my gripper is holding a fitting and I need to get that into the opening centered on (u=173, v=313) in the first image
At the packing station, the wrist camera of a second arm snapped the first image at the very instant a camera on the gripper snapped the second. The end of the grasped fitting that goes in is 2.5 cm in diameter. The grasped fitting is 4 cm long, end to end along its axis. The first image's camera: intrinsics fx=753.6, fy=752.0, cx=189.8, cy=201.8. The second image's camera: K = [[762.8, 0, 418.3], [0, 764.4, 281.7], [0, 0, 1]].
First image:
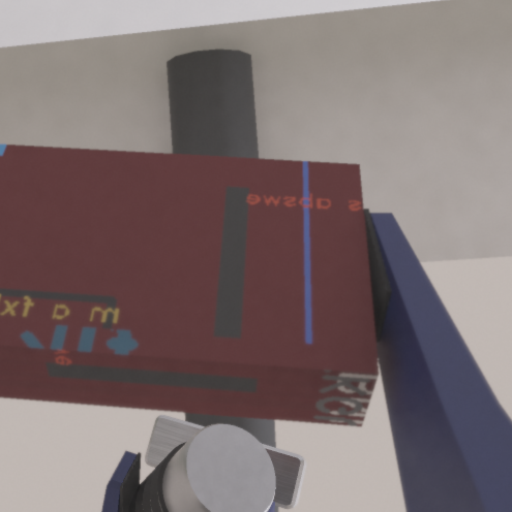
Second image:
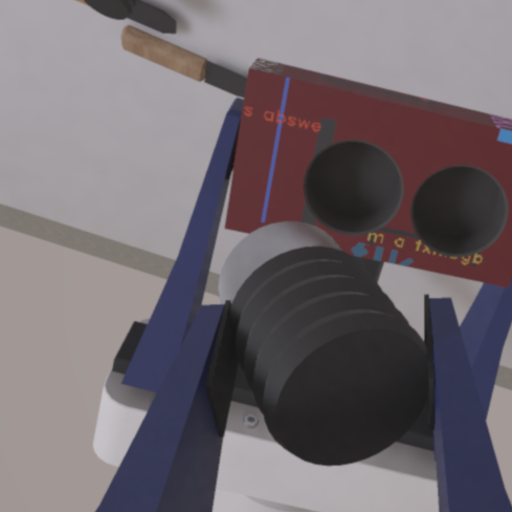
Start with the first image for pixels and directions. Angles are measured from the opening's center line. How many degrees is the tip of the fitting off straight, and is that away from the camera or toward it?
2°, toward the camera

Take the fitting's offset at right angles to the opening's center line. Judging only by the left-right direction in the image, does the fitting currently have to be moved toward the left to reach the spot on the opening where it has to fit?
Yes

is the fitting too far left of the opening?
no

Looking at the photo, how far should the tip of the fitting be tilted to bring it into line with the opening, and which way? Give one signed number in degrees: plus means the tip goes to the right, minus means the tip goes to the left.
-23°

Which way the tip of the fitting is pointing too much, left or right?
It points too much to the right.

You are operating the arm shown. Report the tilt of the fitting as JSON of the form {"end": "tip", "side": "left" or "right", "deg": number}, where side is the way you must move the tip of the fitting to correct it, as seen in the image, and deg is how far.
{"end": "tip", "side": "left", "deg": 23}
